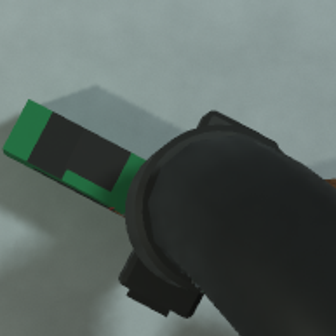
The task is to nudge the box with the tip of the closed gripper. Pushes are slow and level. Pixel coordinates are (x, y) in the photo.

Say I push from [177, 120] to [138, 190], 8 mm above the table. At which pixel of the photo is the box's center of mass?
[82, 162]

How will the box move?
It slides, and turns clockwise by about 30° (seen from above).
